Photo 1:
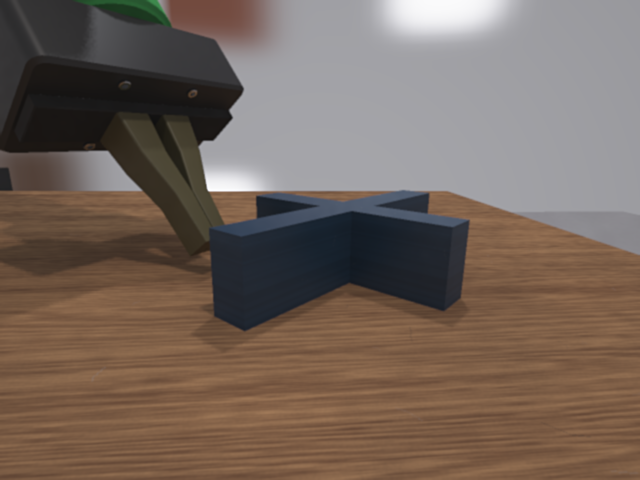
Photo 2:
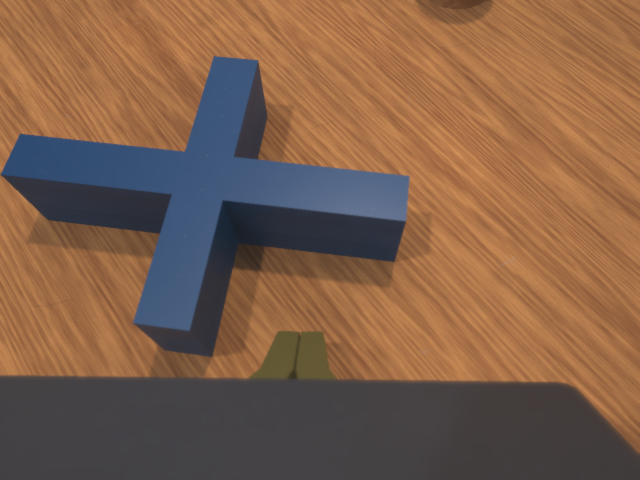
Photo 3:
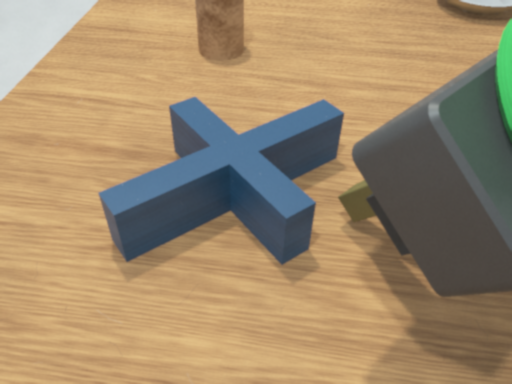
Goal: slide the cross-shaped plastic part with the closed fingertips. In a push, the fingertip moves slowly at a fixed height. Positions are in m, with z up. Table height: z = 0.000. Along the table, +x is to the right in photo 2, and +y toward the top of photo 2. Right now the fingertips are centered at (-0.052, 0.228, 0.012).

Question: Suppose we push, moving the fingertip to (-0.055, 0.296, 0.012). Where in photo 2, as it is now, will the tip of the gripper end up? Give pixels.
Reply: (295, 166)

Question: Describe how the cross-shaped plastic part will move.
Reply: It slides, and turns counterclockwise by about 30° (seen from above).
